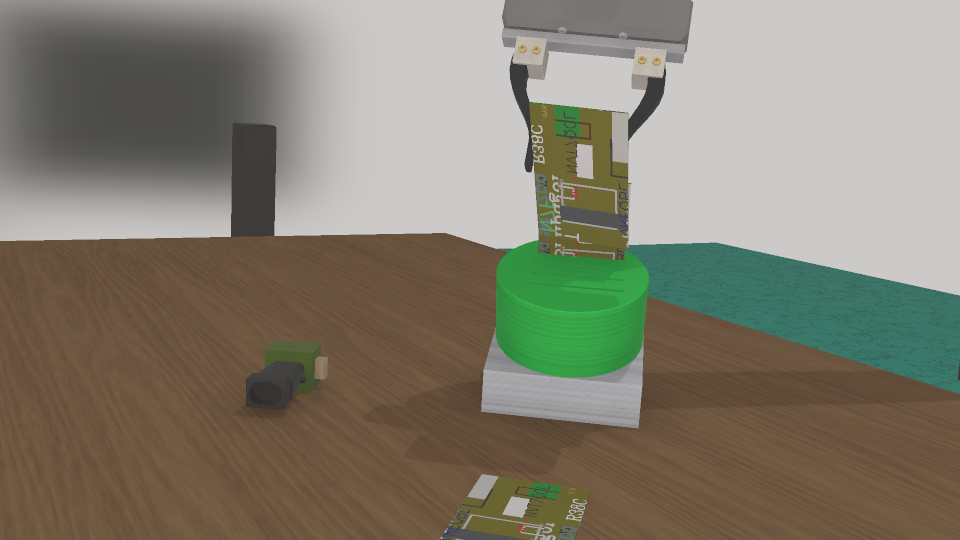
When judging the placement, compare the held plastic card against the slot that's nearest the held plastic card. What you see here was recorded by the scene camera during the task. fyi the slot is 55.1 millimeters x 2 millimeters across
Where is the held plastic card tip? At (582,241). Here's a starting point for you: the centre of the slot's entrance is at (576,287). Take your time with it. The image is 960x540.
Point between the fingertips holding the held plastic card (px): (570,175)
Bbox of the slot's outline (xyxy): [529, 282, 622, 292]
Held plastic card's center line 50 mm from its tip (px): (580,166)
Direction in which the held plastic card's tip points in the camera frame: [0.10, 0.80, 0.60]
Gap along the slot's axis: 29 mm
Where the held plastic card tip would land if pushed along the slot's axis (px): (580,285)
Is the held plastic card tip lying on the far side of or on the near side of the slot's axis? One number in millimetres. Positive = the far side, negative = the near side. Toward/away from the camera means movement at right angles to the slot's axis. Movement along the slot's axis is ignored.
+2
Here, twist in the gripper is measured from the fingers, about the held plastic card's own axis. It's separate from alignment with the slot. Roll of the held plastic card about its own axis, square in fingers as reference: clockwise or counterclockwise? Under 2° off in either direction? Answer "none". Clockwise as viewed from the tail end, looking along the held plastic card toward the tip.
Clockwise
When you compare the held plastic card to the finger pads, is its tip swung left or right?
Right
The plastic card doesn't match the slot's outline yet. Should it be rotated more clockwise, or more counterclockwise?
It should be rotated more counterclockwise.
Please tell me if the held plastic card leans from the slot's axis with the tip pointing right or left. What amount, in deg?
Right, 5°
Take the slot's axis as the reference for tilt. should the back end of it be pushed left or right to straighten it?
right
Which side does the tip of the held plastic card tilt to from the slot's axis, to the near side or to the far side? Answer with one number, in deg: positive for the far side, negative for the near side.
+8
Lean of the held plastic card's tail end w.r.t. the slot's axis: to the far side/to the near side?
Near side
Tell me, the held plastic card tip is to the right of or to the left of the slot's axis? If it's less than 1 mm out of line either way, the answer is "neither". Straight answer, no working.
Right
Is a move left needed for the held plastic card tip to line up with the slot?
Yes
